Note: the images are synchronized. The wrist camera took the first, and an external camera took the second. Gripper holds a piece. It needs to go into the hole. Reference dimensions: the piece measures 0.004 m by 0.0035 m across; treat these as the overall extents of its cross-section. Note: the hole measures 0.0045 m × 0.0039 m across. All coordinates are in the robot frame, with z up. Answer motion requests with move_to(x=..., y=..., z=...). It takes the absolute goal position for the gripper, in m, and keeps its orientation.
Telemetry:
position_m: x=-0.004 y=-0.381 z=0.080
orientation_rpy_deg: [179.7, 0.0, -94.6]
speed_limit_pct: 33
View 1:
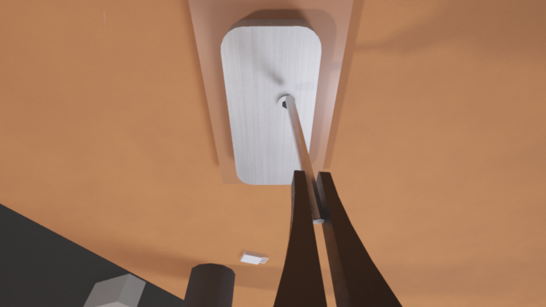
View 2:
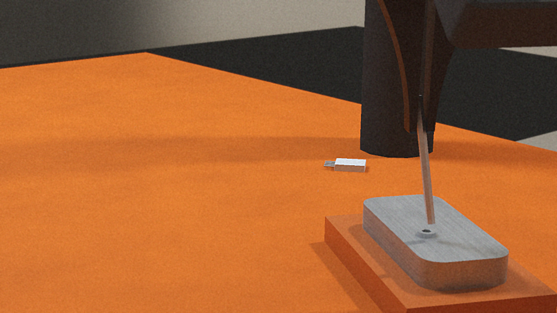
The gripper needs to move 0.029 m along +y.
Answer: move_to(x=-0.004, y=-0.352, z=0.080)
